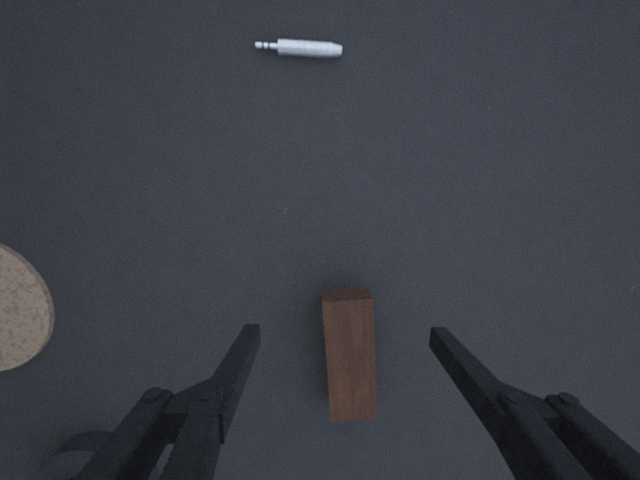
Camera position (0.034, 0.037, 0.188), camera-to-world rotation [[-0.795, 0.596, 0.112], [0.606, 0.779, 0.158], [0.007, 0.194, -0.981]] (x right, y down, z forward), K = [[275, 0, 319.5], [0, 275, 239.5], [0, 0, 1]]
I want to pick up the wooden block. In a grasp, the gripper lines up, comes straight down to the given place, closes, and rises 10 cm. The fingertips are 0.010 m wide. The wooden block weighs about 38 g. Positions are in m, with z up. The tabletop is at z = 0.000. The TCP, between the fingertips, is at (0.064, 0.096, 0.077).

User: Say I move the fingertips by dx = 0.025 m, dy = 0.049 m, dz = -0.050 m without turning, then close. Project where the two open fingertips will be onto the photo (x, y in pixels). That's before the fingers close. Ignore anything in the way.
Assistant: (294, 369) and (407, 371)

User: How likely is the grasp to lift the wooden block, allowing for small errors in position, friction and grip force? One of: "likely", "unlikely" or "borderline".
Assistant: unlikely

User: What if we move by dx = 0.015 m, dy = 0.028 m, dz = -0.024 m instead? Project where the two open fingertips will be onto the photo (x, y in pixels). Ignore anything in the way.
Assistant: (281, 363) and (417, 365)

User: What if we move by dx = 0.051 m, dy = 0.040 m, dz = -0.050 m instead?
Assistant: (255, 380) and (368, 382)

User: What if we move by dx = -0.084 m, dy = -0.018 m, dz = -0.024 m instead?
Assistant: (380, 184) and (535, 187)

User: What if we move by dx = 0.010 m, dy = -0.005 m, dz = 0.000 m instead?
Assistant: (235, 337) and (404, 340)

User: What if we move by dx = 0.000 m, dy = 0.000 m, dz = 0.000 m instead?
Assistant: (260, 334) and (429, 336)

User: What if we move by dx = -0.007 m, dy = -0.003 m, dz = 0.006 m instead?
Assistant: (265, 326) and (445, 329)

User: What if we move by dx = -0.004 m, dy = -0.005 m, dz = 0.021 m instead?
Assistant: (246, 349) and (453, 352)

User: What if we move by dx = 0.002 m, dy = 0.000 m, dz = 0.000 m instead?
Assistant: (257, 336) and (426, 339)
